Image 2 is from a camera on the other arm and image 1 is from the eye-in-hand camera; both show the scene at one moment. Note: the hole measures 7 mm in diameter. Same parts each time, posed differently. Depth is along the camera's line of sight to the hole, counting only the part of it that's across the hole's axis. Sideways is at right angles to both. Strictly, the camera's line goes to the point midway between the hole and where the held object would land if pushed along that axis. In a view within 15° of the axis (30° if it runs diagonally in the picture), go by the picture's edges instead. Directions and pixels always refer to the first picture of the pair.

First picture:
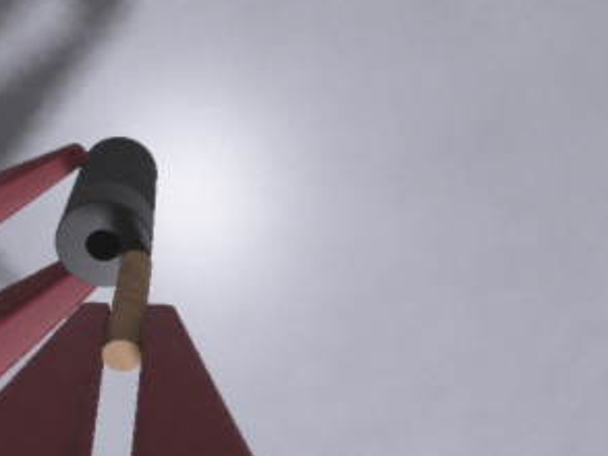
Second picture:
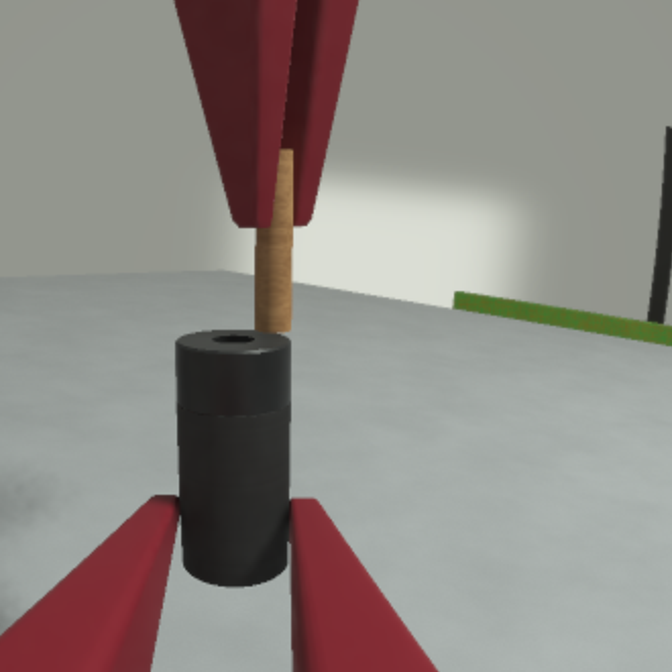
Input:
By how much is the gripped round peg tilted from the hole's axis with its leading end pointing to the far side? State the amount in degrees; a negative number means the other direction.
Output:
-2

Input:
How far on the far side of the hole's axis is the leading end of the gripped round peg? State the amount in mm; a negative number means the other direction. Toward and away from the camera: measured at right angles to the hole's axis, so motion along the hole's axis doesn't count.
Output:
2.2

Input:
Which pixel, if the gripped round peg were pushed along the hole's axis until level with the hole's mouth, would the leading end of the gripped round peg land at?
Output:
(136, 261)

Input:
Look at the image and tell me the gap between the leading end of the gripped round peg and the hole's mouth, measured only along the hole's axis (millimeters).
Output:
1.2

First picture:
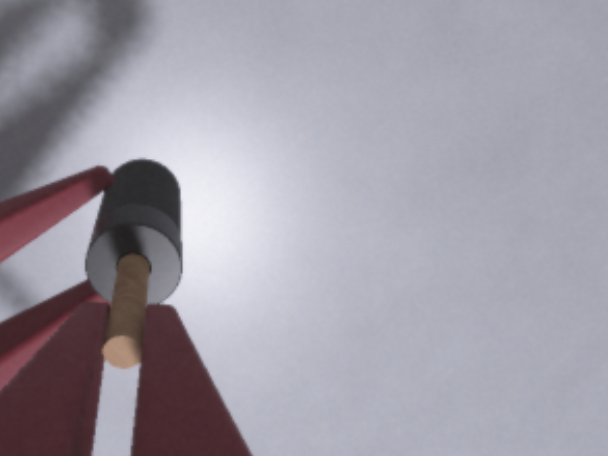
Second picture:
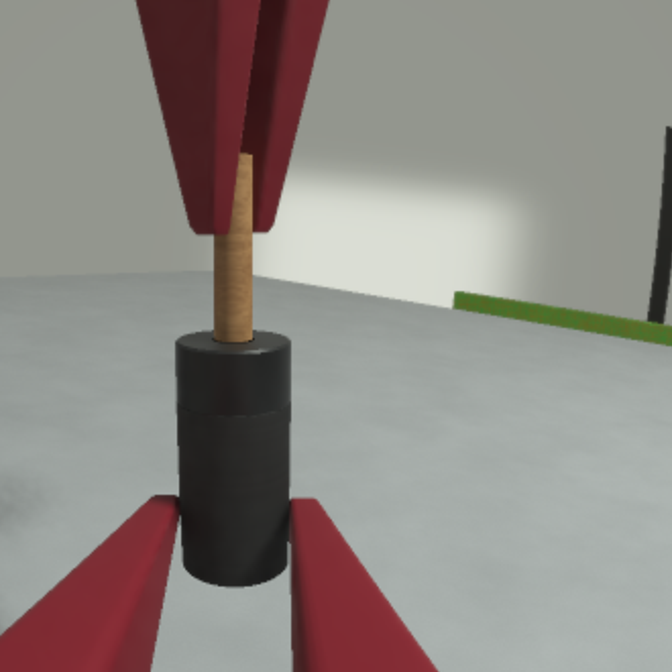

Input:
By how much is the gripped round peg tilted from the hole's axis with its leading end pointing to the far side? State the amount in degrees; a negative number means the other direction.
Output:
0

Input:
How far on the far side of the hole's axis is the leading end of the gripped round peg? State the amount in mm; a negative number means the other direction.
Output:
0.0

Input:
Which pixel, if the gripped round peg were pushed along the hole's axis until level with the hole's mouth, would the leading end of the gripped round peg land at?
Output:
(133, 268)

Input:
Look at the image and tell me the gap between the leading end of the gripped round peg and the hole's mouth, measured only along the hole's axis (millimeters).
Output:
0.1

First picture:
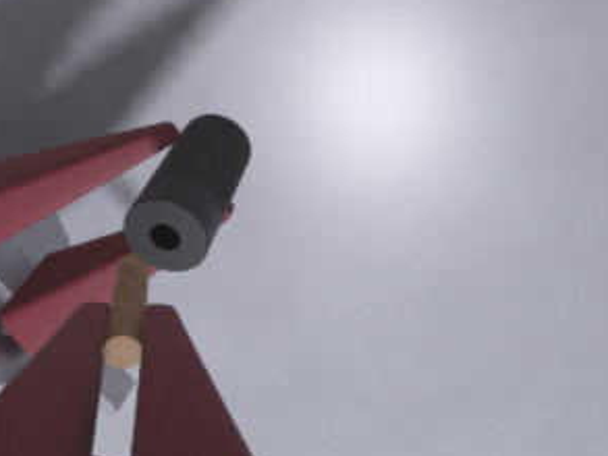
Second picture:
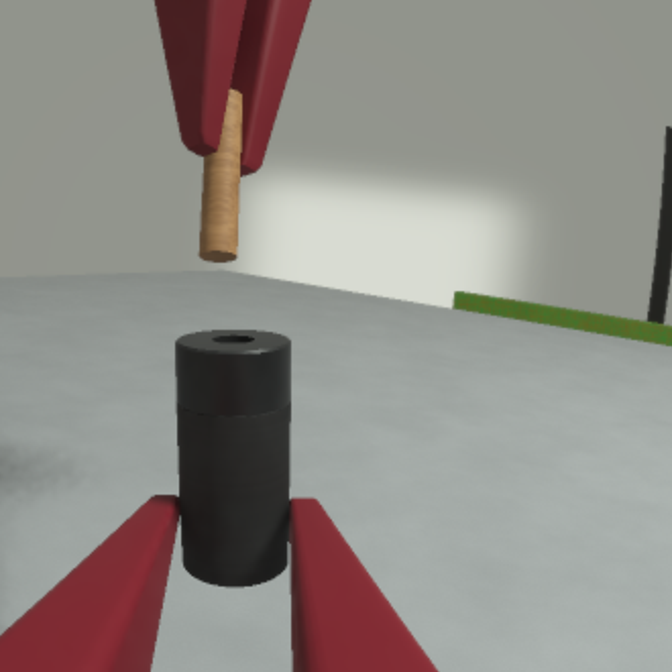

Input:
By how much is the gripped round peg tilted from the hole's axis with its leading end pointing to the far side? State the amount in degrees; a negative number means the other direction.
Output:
19

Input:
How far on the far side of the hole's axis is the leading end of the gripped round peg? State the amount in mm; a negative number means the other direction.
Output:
-0.7

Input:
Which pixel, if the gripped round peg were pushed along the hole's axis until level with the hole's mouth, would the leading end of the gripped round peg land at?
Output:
(156, 229)

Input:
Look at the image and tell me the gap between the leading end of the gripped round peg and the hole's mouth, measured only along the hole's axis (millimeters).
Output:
13.6
